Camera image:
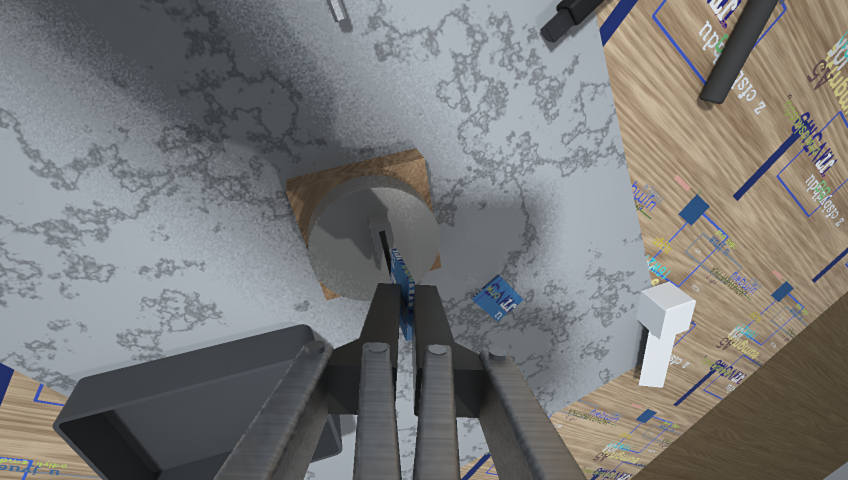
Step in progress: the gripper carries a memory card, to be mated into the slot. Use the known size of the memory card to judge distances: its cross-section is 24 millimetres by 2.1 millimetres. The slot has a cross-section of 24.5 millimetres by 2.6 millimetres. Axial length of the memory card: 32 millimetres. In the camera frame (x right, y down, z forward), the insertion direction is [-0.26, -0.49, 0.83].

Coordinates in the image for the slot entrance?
(387, 254)
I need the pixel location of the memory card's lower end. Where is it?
(393, 274)
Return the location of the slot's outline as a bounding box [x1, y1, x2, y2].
[379, 230, 395, 276]
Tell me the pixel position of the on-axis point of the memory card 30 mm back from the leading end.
(409, 309)
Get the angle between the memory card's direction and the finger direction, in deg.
15°
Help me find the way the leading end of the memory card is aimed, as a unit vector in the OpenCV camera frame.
[-0.26, -0.35, 0.90]
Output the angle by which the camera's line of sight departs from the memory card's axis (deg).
28°
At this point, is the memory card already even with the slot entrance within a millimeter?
no
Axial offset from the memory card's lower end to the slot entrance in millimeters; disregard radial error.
13 mm
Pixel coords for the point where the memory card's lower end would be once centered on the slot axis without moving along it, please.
(393, 270)
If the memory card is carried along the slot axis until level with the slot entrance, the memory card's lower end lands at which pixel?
(387, 258)
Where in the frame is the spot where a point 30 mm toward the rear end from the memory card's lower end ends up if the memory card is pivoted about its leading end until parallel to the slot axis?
(408, 320)
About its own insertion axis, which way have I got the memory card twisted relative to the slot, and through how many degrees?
Clockwise, through 15 degrees.
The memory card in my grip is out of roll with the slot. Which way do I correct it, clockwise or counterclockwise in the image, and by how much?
Counterclockwise, by 15°.
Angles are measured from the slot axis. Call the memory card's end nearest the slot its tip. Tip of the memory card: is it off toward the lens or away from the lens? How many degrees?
Away from the lens, 9°
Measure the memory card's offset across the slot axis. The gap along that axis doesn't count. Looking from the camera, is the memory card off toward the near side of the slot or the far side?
Far side
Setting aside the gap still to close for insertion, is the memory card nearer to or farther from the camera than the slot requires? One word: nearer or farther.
farther
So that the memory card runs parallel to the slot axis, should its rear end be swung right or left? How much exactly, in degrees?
left, 3°
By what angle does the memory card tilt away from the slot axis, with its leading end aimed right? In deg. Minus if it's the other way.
-3
